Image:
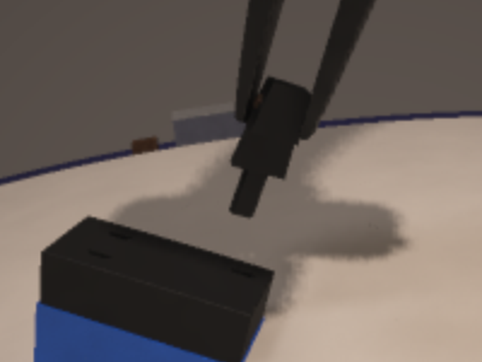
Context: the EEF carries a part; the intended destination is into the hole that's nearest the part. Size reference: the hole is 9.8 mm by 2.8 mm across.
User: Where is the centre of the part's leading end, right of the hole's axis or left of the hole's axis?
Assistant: left
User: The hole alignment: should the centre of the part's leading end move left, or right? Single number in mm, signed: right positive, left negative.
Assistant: +4.9
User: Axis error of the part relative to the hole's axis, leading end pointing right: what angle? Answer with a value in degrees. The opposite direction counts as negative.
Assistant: -5
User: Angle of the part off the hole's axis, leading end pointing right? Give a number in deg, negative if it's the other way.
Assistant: -5
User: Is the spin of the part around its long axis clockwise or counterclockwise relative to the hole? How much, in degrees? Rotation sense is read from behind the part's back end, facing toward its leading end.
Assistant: Unclear from this view: somewhere between 7 degrees clockwise and 36 degrees counterclockwise. I'd look again from closer, or from another side.
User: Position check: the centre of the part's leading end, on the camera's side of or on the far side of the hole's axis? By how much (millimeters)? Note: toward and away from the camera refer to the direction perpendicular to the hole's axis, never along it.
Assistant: 0.4 mm to the far side
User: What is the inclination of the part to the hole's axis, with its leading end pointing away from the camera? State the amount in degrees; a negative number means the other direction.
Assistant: -3
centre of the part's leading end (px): (241, 215)
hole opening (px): (242, 272)
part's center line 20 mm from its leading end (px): (260, 161)
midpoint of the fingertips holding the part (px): (274, 127)
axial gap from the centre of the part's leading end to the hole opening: 21.2 mm
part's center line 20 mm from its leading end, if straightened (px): (254, 160)
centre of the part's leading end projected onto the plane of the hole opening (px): (228, 269)
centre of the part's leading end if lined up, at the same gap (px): (255, 218)
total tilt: 6 degrees
